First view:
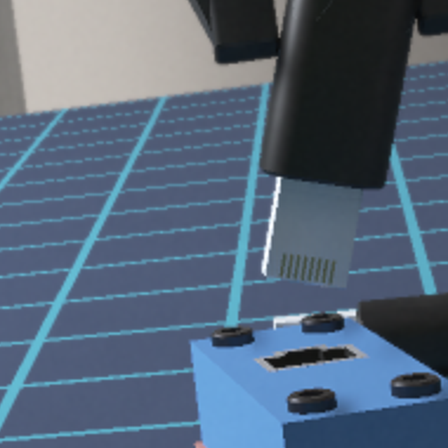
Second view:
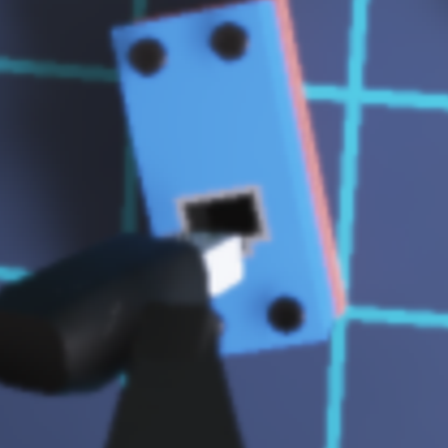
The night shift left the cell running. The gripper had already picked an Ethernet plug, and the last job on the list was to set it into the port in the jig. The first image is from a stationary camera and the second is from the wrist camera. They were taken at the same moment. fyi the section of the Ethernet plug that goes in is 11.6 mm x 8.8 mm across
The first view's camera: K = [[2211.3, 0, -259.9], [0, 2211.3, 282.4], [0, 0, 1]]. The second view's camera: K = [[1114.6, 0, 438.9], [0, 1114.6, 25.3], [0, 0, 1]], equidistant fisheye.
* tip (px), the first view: (303, 280)
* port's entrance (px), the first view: (310, 358)
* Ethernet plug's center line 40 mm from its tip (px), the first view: (350, 6)
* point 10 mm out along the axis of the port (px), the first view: (303, 291)
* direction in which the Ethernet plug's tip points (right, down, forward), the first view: [-0.12, 0.98, 0.18]
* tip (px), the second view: (207, 253)
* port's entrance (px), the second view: (222, 219)
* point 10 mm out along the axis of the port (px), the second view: (209, 232)
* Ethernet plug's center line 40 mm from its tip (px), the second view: (60, 332)
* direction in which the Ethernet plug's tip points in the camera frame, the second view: [0.27, -0.07, 0.96]
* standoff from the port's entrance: 1.10 cm
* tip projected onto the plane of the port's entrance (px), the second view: (220, 237)
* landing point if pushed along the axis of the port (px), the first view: (311, 353)
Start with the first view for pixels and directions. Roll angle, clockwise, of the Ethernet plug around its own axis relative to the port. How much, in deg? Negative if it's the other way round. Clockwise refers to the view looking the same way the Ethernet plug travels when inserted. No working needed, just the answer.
10.5
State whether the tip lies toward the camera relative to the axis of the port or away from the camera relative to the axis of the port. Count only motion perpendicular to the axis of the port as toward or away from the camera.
away
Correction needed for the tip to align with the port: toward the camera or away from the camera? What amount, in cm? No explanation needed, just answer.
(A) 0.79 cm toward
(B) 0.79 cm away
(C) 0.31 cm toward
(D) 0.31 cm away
C
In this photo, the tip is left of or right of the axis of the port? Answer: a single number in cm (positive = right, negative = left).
0.02
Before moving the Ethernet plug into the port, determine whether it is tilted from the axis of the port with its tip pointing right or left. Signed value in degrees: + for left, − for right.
15.6
